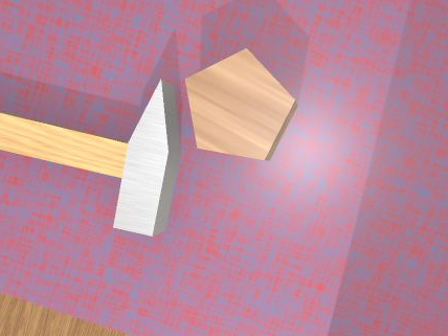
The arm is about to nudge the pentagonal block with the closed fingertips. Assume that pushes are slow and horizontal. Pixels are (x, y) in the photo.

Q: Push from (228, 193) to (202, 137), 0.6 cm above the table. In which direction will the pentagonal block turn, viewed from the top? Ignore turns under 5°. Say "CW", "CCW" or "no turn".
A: CW
